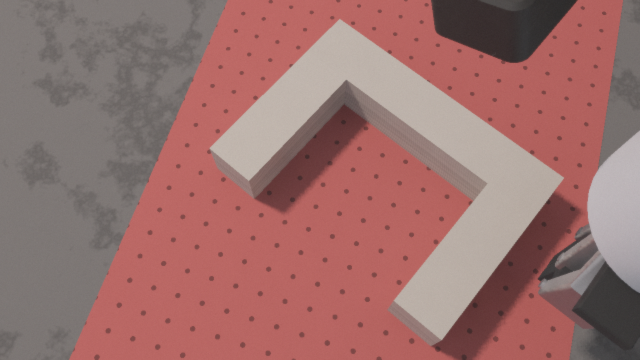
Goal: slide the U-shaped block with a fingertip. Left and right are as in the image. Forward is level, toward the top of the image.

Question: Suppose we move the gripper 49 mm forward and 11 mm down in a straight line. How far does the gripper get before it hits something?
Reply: About 31 mm
